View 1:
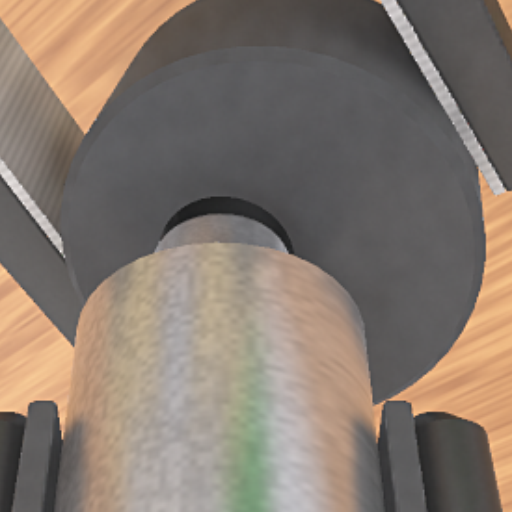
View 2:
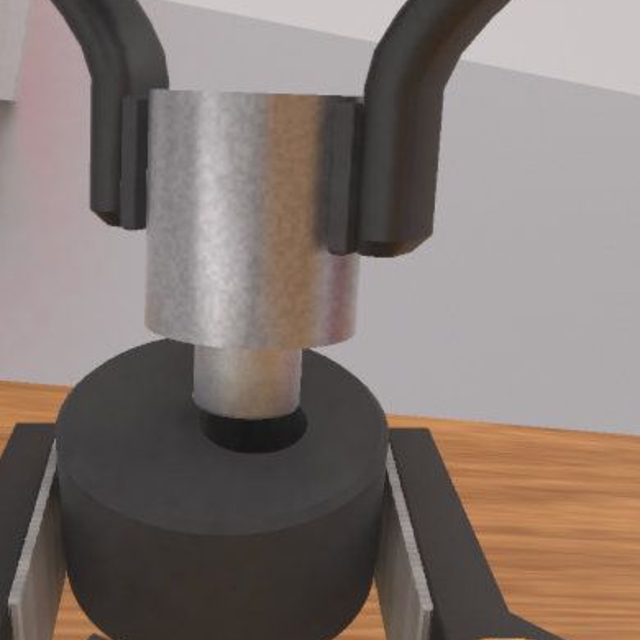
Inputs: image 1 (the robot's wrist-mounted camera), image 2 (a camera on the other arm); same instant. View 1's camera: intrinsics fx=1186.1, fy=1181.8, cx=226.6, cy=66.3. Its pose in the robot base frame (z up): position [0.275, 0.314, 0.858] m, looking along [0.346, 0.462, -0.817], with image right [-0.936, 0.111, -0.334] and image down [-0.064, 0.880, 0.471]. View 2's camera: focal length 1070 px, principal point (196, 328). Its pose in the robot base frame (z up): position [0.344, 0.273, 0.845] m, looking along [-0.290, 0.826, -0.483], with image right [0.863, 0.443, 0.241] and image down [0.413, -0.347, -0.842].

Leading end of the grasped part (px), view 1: (221, 259)
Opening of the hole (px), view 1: (226, 257)
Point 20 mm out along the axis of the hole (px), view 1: (191, 375)
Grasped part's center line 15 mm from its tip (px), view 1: (220, 387)
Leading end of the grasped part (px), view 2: (245, 403)
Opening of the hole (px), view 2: (253, 420)
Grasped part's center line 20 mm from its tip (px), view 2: (252, 244)
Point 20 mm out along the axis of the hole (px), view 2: (257, 283)
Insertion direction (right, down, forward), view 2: [0.00, 0.86, 0.52]
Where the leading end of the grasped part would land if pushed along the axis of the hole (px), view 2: (245, 428)
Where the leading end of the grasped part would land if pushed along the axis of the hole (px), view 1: (226, 241)

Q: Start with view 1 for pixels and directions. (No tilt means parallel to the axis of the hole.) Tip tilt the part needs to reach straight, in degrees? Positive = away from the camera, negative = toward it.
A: +15°

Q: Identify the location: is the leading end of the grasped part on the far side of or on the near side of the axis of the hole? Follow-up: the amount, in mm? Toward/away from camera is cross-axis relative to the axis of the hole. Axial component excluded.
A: 1.9 mm to the near side

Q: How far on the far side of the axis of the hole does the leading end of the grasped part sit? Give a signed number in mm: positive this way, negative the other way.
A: -1.9

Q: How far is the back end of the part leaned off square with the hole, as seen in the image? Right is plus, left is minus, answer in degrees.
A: 12°

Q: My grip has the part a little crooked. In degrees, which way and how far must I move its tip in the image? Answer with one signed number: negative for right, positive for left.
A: -12°

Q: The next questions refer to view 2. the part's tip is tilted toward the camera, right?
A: yes
